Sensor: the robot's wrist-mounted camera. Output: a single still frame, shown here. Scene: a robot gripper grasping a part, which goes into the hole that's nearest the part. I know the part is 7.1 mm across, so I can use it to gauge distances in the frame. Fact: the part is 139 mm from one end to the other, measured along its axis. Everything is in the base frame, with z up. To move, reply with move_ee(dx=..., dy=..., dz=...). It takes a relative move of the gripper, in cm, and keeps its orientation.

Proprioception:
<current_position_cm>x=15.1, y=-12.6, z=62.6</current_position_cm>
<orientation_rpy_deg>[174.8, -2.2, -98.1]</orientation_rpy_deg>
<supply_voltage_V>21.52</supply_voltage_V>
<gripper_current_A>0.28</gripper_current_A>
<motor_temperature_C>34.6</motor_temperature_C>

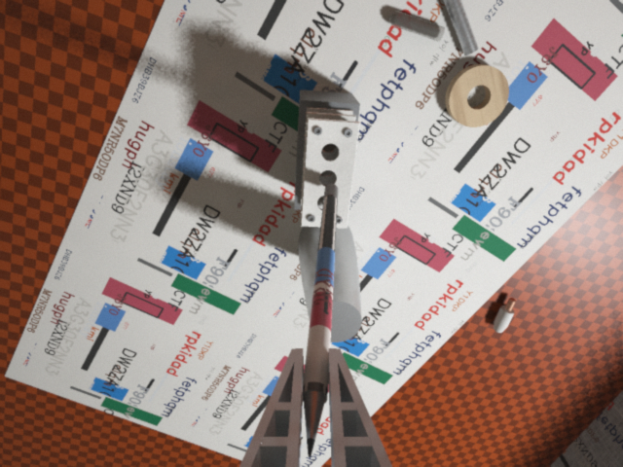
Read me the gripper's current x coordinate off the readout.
15.1
